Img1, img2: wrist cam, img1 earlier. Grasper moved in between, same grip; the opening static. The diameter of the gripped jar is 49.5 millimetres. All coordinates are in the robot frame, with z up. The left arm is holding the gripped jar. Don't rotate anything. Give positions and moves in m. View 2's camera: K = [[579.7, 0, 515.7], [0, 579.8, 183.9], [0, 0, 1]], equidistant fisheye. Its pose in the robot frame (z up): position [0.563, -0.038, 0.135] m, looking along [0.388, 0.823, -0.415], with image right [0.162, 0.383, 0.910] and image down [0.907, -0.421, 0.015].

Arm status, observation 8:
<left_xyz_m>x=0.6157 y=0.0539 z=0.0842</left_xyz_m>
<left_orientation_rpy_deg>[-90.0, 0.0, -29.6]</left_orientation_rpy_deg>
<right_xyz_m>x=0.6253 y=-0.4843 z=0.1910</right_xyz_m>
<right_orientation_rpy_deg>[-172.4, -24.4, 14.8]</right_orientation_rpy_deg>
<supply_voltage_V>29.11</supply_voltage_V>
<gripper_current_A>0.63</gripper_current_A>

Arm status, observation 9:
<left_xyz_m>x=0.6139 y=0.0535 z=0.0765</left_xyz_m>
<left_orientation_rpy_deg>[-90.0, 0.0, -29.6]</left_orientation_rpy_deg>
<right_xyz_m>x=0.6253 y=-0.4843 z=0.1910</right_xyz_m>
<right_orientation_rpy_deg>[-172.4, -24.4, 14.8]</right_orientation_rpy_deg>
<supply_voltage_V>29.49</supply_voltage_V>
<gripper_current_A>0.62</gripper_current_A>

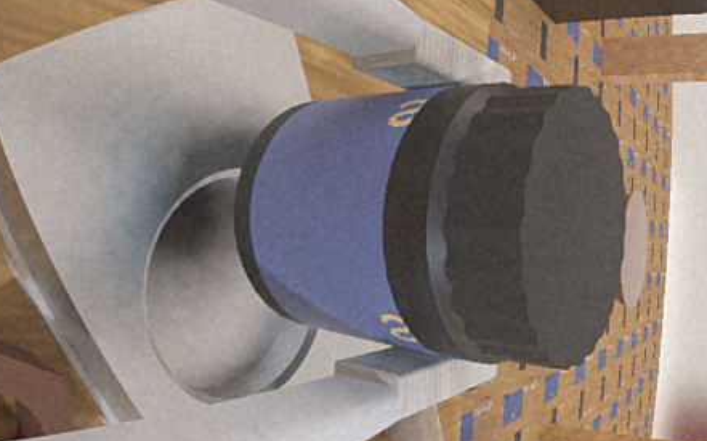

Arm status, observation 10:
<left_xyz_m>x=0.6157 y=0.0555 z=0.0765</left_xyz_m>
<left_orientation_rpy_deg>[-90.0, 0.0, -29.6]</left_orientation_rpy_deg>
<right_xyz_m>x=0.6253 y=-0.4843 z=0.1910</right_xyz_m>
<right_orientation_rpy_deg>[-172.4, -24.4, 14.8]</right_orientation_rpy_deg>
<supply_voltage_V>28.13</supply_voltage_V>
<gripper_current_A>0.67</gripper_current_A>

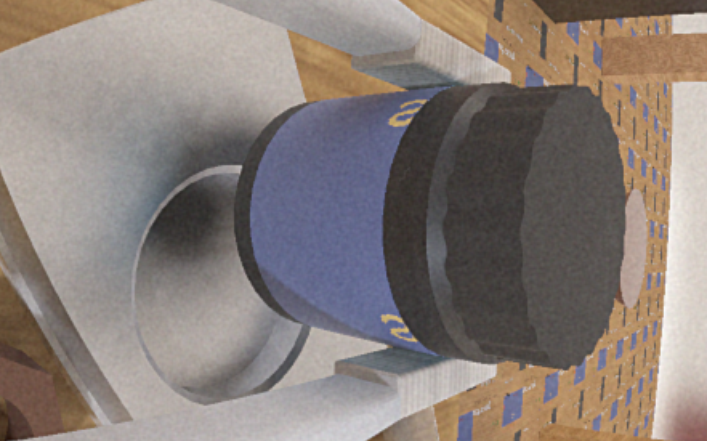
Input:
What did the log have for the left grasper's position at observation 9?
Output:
x=0.6139 y=0.0535 z=0.0765
